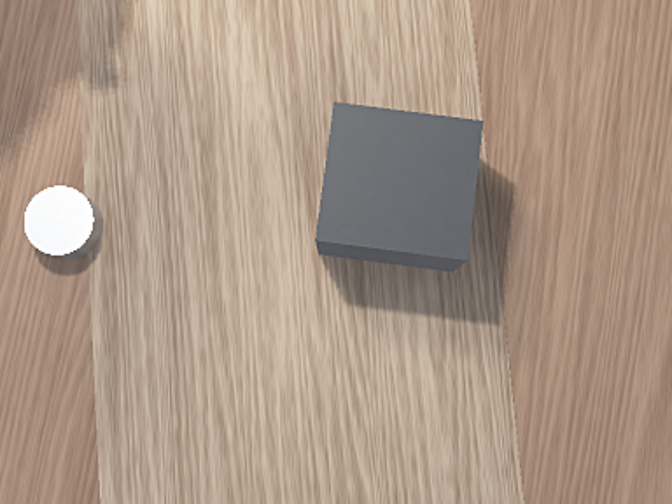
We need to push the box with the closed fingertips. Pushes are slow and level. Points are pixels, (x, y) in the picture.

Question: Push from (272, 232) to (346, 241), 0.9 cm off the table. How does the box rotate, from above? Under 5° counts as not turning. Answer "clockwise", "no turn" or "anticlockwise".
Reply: anticlockwise
